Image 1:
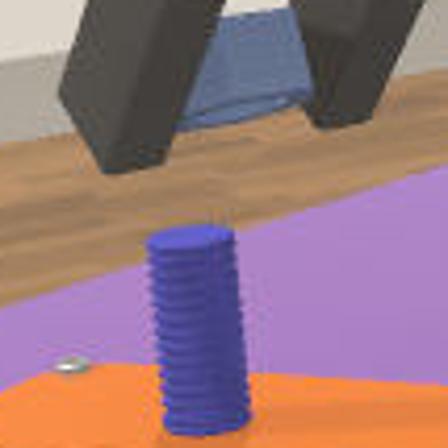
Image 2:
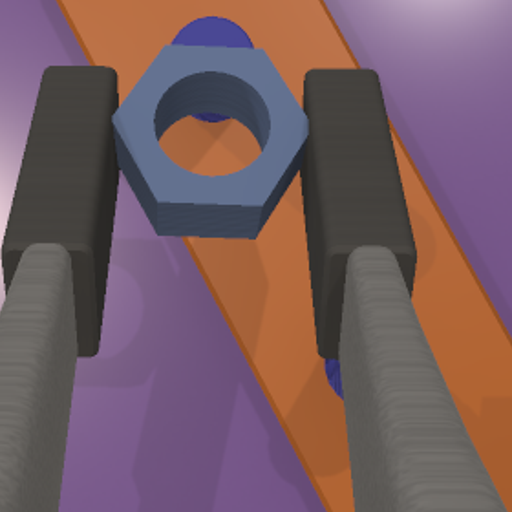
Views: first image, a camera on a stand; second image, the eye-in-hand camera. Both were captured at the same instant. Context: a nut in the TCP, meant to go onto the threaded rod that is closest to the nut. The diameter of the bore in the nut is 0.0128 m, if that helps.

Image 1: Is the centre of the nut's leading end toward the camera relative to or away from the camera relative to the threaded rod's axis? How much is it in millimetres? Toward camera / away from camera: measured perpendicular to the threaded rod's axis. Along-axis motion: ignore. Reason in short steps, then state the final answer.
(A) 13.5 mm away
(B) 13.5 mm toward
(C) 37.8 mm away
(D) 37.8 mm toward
Leading end at (237, 112), threaded rod at (189, 235)
Gap along the axis ≈ 18.0 mm
Pushed straight on, it lands at (250, 254)
Its miss has a component of 25.0 px toward the camera
Scale that way ≈ 1.85 px/mm
Offset = 25.0 / 1.85 = 13.5 mm
=> B
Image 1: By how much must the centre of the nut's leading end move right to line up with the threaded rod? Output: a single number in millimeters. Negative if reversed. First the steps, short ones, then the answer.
Leading end at (237, 112), threaded rod at (189, 235)
Gap along the axis ≈ 18.0 mm
Pushed straight on, it lands at (250, 254)
Its miss has a component of 58.4 px right
Scale that way ≈ 8.0 px/mm
Offset = 58.4 / 8.0 = 7.3 mm
=> -7.3
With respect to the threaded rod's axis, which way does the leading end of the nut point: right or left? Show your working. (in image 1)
Leading end at (237, 112)
10 mm back along its center line: (218, 34)
If it were straight, that would be at (229, 32)
The difference has a component of 11.2 px left
At about 8.26 px/mm, that's 11.2 / 8.26 = 1.4 mm
Its tail end leans asin(1.4 / 10) = 8° that way, so its leading end points right
=> Right
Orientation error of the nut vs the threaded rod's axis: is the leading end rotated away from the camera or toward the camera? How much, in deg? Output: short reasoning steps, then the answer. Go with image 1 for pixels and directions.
If it were straight, the nut would be seen about 80° from end-on
It's seen about 98° from end-on
Its tail end leans 98 - 80 = 18° away from the camera, so its leading end points toward the camera
=> Toward, 18°
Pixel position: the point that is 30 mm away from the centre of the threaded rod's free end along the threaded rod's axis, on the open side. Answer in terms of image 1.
(167, 6)
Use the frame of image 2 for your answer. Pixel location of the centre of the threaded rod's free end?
(212, 58)
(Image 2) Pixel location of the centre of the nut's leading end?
(208, 161)
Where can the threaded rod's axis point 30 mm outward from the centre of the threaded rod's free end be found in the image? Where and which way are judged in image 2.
(213, 11)
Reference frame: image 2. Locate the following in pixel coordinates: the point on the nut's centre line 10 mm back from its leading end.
(212, 123)
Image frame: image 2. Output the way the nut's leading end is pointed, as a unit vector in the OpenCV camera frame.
[-0.05, 0.45, 0.89]
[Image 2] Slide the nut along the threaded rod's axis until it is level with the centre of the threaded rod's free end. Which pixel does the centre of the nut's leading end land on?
(208, 172)
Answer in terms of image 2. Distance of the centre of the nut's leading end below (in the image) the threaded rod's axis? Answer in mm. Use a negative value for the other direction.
15.3
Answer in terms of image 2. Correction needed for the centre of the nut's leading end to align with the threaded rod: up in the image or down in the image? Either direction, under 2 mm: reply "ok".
Up
